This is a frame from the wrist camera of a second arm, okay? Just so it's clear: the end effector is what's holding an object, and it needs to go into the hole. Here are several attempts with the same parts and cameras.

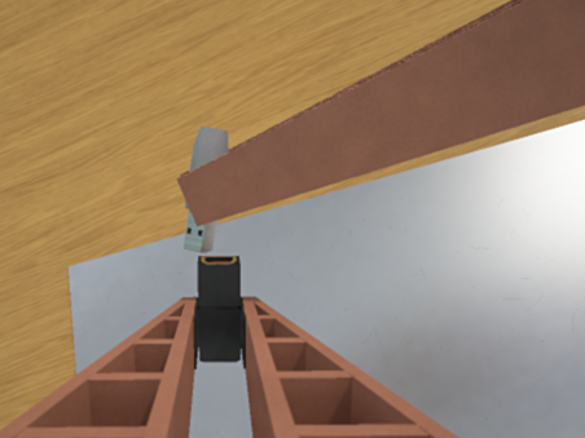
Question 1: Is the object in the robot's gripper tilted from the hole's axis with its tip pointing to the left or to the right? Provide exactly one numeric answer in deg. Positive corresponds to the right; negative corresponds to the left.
-10
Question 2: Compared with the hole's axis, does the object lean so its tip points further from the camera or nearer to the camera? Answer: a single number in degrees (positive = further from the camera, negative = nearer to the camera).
-4
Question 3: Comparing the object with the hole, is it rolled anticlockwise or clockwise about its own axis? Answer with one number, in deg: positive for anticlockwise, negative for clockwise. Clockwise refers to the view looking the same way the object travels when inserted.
-20
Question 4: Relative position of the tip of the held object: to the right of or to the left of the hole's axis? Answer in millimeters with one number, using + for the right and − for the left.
-6.8
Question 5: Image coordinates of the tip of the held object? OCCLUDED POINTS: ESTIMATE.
[196, 249]
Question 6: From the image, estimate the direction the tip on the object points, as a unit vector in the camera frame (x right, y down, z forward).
[-0.15, 0.96, 0.23]

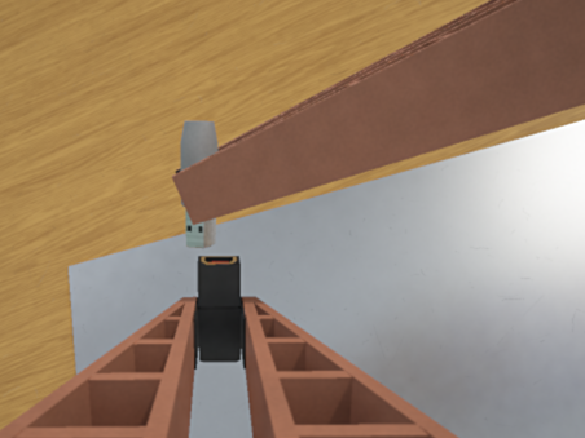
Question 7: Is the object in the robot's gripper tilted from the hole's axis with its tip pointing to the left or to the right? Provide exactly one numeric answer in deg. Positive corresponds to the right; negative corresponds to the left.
-1
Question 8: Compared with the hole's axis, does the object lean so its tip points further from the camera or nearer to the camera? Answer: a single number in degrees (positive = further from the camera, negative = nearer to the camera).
+2
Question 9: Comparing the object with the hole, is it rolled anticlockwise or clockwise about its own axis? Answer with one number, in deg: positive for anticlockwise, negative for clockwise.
-19
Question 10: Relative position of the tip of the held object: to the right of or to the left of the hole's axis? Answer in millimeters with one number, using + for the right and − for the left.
-5.9
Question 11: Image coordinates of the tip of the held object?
[199, 245]
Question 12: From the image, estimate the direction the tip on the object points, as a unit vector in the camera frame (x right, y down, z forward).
[-0.01, 0.94, 0.33]

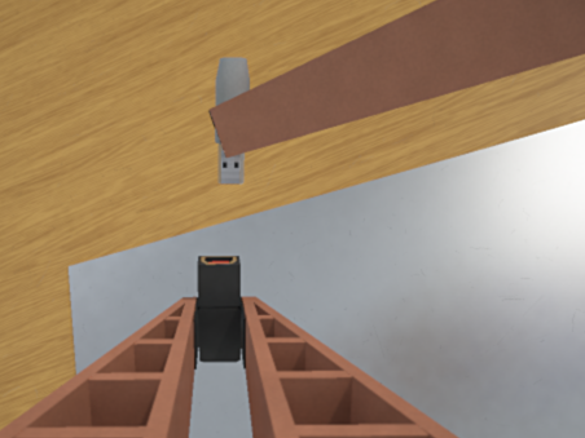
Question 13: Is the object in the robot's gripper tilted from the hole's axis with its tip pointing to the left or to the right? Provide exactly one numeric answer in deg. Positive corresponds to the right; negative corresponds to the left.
-1
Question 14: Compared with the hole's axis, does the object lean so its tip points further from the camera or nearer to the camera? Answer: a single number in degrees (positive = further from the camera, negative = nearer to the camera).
0
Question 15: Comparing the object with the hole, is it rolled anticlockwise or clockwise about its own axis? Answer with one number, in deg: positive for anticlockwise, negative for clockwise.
-3
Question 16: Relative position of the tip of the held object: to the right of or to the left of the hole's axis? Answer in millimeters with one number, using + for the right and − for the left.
+3.8
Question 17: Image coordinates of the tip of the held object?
[230, 183]
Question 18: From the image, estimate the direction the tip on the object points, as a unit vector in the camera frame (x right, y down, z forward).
[-0.01, 0.95, 0.30]

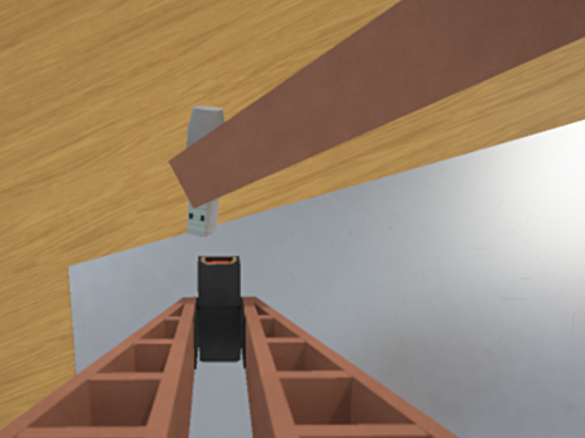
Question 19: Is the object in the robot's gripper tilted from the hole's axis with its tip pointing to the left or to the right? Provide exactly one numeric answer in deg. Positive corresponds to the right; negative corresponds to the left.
-5
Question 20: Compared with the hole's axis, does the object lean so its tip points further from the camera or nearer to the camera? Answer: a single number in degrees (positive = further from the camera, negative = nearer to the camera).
+9
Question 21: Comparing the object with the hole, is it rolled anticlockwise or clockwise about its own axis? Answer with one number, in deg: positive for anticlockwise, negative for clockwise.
-19
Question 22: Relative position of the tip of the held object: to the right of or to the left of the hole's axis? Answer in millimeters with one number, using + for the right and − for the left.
-5.6
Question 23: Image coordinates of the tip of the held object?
[200, 232]
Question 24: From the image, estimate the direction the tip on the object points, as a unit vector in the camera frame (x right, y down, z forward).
[-0.07, 0.89, 0.44]

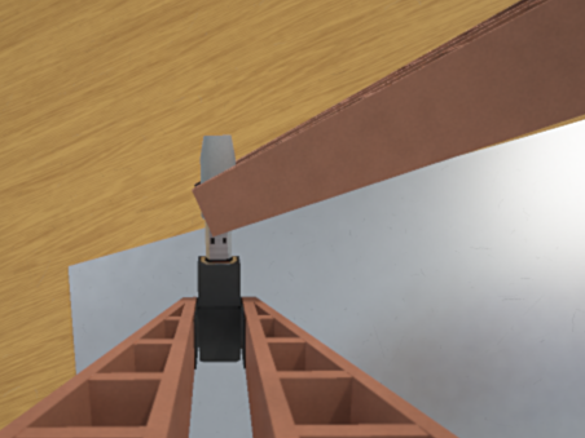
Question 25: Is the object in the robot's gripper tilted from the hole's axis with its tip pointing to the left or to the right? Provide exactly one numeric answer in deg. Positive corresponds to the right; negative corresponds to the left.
0
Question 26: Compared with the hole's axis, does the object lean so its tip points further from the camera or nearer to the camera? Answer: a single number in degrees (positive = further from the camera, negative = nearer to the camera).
0
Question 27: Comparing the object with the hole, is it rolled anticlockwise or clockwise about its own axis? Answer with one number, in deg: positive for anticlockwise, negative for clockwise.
0
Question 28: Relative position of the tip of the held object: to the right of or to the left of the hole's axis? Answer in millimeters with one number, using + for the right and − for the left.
0.0
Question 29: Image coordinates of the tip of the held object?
[218, 256]
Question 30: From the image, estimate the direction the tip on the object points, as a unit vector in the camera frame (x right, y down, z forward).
[0.01, 0.95, 0.30]

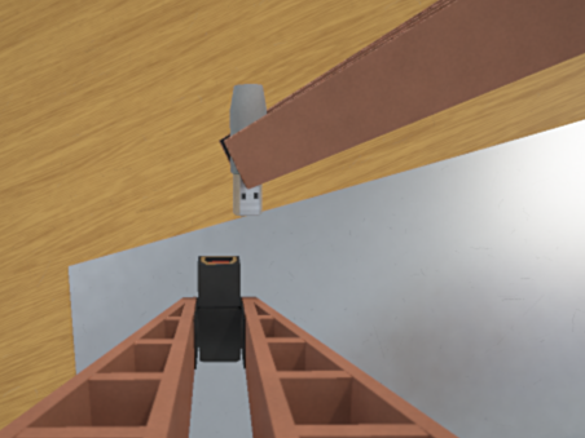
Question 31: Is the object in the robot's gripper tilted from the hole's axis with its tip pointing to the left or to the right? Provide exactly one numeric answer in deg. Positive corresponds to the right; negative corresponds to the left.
0
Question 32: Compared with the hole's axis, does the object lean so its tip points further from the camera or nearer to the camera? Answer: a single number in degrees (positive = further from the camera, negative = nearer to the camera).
-3
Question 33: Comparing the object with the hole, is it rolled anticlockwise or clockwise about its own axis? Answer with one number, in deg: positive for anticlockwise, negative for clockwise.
+5
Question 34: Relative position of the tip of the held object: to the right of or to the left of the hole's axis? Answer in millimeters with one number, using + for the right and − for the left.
+8.8
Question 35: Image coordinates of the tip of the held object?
[248, 214]
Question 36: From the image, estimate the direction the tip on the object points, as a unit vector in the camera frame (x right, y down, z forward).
[0.01, 0.97, 0.26]

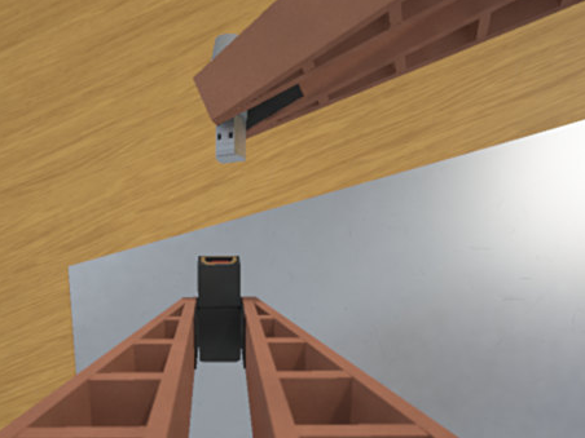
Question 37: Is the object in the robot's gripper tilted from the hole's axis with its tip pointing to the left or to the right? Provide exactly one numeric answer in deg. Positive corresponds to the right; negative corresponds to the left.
0
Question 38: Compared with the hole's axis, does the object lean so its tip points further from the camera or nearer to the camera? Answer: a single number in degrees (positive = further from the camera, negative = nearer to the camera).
-20
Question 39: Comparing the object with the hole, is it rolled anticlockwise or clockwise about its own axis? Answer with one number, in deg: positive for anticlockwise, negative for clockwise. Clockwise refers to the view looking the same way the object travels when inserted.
-20
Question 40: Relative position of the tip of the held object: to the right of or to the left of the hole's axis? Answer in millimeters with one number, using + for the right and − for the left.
+3.4
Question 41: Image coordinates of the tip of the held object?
[229, 159]
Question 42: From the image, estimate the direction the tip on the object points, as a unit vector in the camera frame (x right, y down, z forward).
[0.00, 1.00, -0.04]

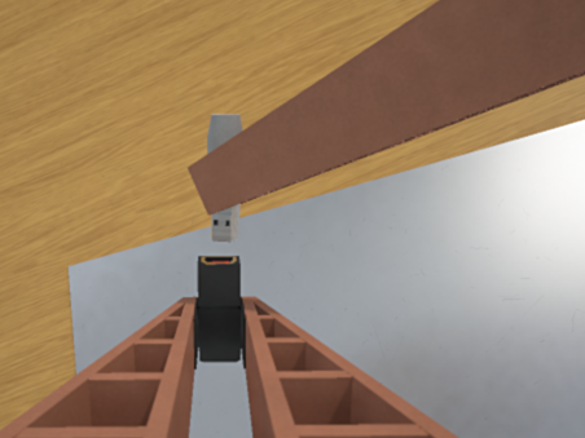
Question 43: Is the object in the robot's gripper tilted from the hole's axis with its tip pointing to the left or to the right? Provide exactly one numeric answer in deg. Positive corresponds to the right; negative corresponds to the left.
-1
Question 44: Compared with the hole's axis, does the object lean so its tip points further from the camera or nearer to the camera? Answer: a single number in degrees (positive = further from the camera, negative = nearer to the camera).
+3
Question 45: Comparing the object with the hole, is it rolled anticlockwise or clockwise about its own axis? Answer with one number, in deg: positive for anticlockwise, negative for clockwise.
-12
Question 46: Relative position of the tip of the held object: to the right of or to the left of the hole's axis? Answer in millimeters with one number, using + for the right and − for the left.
+1.7
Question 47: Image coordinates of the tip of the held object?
[224, 238]
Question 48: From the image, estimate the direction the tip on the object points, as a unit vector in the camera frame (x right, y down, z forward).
[-0.01, 0.93, 0.36]
